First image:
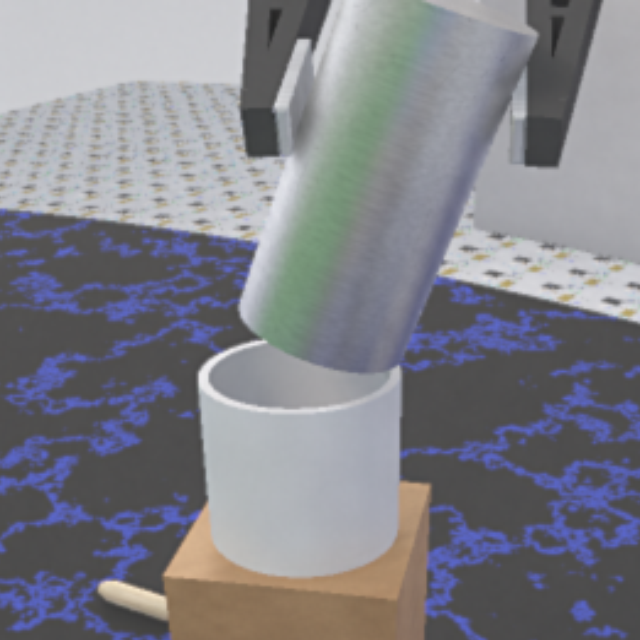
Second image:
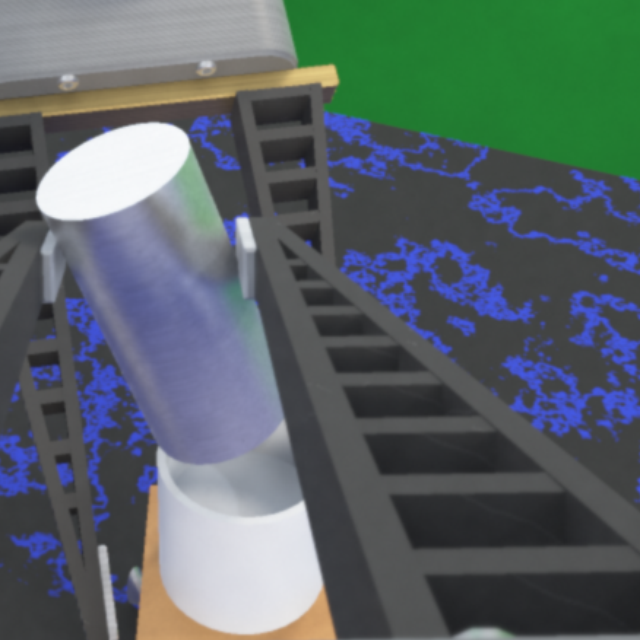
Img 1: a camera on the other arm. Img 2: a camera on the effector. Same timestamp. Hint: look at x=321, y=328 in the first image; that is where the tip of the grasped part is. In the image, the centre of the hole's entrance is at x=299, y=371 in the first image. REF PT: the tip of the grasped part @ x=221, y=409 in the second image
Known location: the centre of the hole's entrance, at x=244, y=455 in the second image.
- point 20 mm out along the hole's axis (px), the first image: x=294, y=234
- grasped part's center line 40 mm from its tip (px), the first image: x=426, y=51
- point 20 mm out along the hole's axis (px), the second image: x=247, y=359
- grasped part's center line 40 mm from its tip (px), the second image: x=130, y=208
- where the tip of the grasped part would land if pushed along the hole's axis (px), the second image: x=221, y=444
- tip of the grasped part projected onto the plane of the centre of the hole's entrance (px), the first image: x=323, y=379
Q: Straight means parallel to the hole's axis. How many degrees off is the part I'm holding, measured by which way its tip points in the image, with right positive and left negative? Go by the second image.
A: 20°
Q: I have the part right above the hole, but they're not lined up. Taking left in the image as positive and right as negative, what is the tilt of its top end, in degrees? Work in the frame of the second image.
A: 20°
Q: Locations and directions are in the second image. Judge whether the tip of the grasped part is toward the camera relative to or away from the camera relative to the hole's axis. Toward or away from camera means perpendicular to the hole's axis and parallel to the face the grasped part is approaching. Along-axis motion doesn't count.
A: away
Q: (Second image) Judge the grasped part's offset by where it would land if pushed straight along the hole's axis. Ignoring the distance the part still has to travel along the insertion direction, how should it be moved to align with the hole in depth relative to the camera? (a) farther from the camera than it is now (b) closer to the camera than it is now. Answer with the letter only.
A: b
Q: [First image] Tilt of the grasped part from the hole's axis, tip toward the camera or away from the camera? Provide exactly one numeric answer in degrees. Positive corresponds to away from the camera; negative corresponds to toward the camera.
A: +5
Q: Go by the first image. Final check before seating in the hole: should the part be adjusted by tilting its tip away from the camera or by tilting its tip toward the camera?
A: It should be adjusted by tilting its tip 5° toward the camera.
